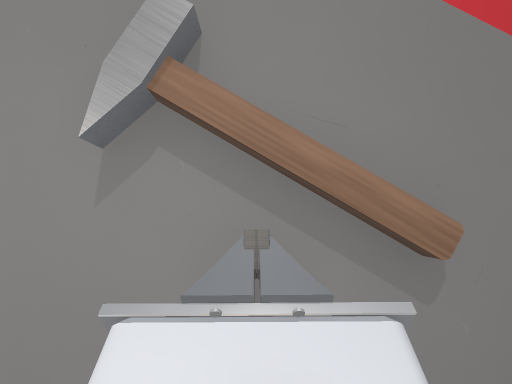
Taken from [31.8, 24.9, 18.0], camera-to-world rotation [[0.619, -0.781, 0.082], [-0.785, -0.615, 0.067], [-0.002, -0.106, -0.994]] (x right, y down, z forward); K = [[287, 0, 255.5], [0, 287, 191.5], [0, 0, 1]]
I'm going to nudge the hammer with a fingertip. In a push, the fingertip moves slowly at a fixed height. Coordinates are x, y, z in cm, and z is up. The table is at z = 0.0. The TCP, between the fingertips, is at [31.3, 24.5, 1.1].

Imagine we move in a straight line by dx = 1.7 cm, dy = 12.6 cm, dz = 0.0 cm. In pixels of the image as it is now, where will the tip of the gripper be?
[113, 83]

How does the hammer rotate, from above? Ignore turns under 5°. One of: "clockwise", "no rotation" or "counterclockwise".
clockwise
